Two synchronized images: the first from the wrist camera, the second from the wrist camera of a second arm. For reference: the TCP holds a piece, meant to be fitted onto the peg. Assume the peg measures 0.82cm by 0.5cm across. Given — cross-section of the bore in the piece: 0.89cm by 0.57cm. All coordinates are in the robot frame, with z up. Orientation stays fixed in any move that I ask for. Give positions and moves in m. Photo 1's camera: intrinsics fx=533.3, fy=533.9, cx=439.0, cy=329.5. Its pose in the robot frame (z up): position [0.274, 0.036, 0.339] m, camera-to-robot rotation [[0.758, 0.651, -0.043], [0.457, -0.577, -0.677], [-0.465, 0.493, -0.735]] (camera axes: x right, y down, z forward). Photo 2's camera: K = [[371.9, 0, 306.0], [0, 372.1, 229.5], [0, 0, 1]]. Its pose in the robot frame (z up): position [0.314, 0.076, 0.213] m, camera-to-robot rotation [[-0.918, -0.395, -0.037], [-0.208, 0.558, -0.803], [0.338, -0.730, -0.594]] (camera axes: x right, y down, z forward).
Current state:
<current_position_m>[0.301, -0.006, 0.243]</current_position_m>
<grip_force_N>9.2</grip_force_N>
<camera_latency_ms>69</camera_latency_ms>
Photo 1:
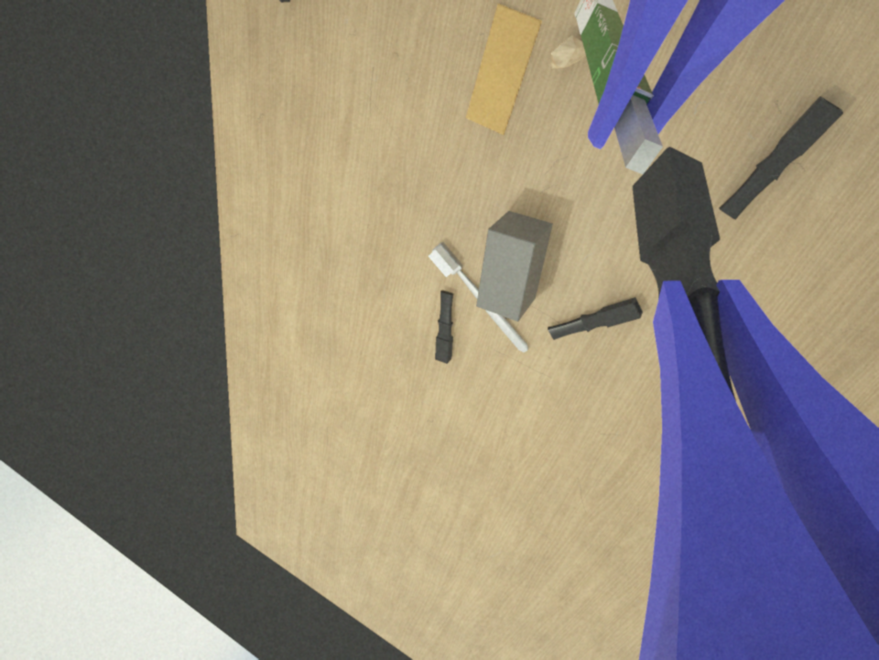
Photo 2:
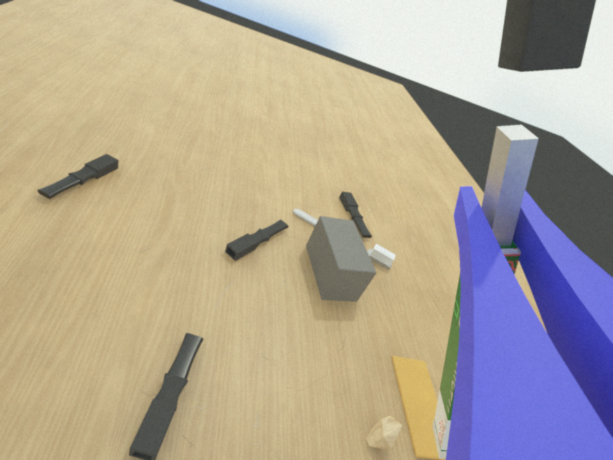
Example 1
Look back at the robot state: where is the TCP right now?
[0.301, -0.006, 0.243]

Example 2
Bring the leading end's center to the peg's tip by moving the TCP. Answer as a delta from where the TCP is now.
[-0.006, -0.004, -0.012]
